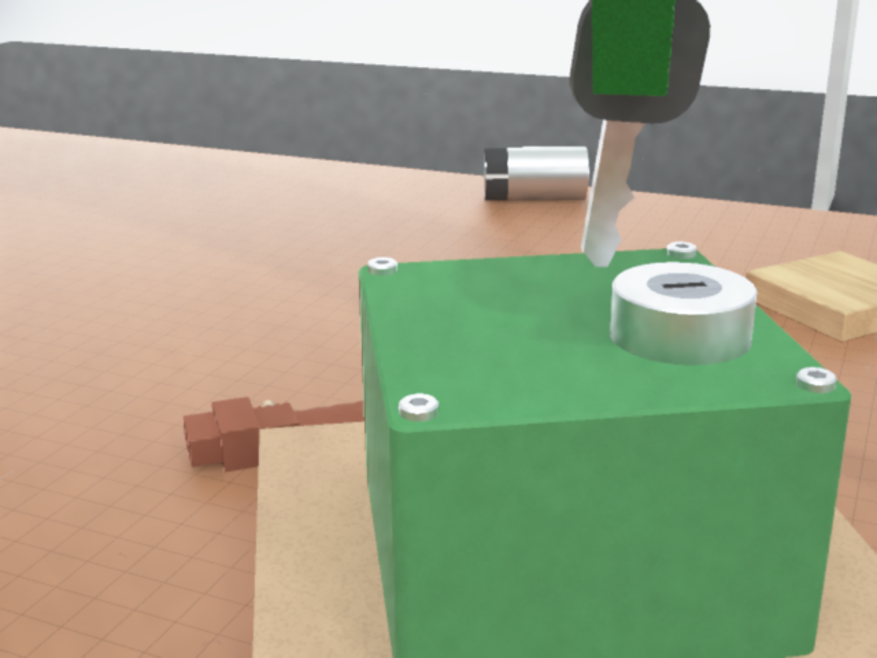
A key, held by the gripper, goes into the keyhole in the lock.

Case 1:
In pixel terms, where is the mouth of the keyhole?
(684, 285)
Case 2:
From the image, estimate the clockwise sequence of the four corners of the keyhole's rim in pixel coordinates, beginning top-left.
(660, 284), (703, 282), (707, 286), (664, 288)
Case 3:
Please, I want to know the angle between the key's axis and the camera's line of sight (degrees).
67
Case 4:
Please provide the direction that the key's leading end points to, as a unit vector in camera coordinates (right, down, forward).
[-0.10, 0.88, 0.46]
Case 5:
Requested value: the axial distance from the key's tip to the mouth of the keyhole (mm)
1.9
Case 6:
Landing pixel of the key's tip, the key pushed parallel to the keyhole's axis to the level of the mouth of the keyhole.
(599, 273)
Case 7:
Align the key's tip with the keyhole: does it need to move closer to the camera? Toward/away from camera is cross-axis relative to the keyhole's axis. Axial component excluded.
Yes
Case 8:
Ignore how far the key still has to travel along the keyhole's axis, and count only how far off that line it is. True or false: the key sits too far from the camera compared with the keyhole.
True
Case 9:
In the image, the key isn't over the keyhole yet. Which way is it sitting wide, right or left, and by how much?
Left, 16.4 mm
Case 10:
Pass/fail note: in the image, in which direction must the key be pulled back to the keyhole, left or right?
Right
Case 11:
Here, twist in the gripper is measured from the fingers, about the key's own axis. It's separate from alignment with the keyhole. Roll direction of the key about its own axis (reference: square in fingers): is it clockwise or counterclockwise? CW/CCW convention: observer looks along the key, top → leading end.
Counterclockwise
